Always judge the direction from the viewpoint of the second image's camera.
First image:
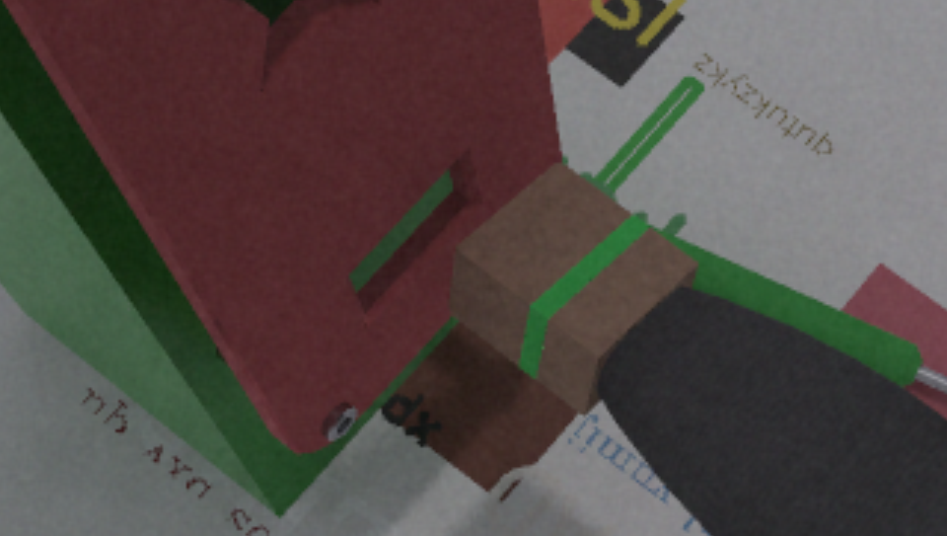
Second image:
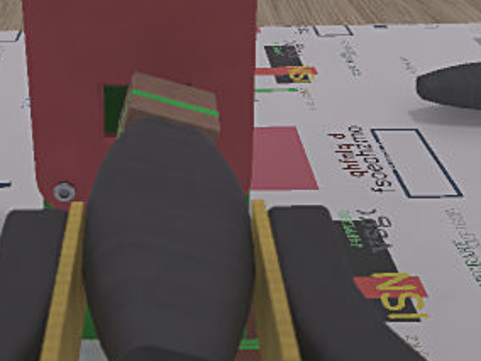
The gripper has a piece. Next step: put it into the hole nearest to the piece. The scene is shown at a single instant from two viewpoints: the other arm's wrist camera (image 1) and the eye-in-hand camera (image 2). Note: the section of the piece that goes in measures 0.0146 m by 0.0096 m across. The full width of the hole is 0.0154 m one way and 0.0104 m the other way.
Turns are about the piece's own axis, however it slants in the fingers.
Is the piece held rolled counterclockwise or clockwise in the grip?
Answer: Clockwise
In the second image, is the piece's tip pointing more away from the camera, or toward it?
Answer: Away
